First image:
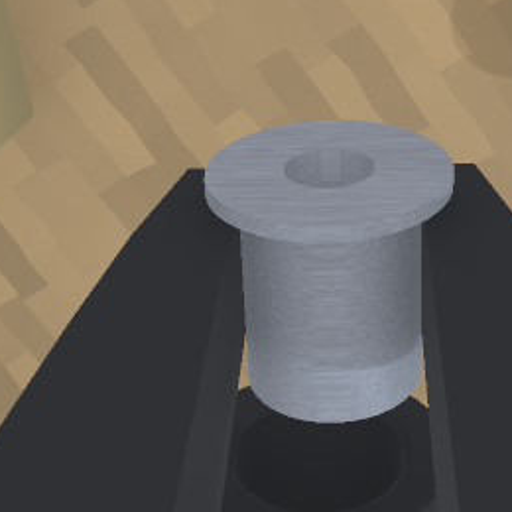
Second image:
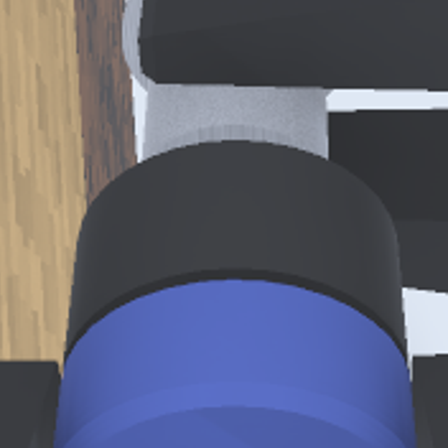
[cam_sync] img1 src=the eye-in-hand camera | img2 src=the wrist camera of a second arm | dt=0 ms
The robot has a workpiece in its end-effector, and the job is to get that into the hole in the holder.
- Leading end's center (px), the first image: (335, 368)
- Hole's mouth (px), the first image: (319, 448)
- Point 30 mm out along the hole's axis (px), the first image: (322, 226)
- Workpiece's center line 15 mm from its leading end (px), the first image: (332, 257)
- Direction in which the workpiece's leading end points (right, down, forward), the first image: [0.01, 0.95, 0.32]
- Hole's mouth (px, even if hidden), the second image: (237, 254)
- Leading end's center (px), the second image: (234, 192)
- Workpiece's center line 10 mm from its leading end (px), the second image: (236, 127)
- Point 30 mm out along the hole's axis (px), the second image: (239, 67)
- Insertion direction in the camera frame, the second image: [0.01, 0.69, -0.72]
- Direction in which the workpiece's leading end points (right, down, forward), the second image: [0.00, 0.72, -0.69]
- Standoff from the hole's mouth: 11 mm
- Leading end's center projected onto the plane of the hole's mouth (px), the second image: (233, 266)
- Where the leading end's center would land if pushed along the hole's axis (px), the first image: (333, 446)

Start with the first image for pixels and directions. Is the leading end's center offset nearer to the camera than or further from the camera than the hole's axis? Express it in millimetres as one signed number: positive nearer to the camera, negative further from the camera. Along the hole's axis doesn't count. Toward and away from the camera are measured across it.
0

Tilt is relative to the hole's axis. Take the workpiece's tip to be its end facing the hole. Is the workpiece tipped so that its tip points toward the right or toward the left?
Its tip points toward the right.
